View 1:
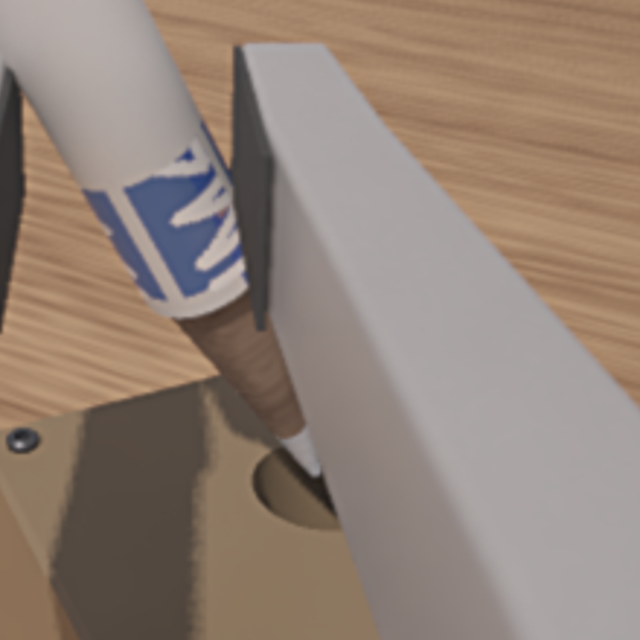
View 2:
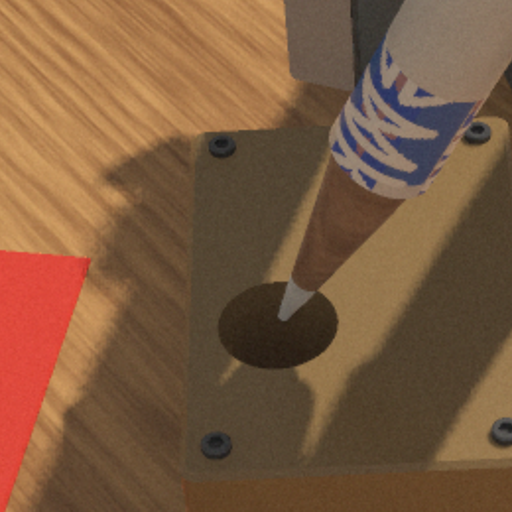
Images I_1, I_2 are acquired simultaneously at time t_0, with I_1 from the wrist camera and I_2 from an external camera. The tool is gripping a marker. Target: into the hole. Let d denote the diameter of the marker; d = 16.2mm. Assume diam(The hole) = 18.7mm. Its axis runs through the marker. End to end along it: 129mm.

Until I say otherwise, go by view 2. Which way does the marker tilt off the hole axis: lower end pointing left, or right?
left
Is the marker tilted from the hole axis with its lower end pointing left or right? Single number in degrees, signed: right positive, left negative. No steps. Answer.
-26
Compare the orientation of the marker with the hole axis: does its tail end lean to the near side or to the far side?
near side
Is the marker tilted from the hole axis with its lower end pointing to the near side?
no
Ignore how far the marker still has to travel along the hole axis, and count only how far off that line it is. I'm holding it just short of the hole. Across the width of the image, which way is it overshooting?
To the right.
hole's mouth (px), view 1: (322, 483)
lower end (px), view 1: (315, 471)
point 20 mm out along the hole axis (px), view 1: (329, 353)
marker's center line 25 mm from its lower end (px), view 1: (242, 338)
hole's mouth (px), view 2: (277, 324)
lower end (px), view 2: (282, 317)
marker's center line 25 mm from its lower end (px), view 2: (348, 210)
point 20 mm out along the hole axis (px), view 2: (268, 231)
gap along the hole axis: 2.0 mm
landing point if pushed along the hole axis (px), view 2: (283, 326)
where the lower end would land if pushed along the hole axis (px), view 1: (314, 484)
